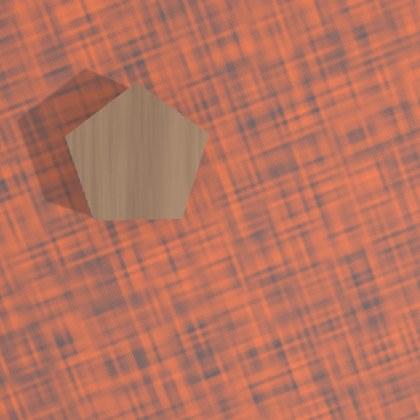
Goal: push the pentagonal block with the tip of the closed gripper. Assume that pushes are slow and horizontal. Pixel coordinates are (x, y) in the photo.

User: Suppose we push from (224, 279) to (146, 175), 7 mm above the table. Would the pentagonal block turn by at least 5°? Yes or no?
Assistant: No
